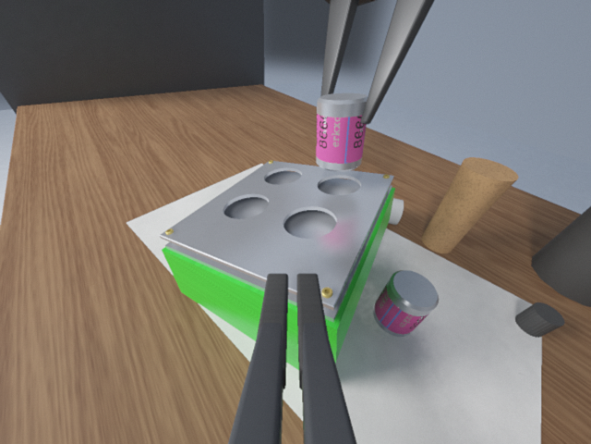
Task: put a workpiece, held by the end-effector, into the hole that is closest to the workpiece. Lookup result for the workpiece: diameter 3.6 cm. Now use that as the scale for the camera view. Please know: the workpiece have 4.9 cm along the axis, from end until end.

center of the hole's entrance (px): (338, 184)
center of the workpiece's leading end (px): (338, 163)
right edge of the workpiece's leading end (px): (358, 163)
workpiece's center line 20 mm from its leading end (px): (340, 138)
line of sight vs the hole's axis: 62.4°
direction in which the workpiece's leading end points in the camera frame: [0.05, 0.81, 0.59]

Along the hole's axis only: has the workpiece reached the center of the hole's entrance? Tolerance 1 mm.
no
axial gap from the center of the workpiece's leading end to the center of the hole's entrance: 0.019 m
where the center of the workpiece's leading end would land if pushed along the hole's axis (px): (338, 184)
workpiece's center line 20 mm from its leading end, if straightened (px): (338, 138)
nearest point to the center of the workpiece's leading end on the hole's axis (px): (339, 163)

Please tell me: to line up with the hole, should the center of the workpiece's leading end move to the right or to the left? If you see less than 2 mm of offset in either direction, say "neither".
neither

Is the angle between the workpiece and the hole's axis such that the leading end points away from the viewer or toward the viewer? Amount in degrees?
0.8° toward

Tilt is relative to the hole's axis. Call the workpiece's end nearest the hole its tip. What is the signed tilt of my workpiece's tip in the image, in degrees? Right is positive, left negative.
-2.7°

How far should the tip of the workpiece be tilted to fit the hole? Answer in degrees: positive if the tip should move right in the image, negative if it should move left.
+2.7°
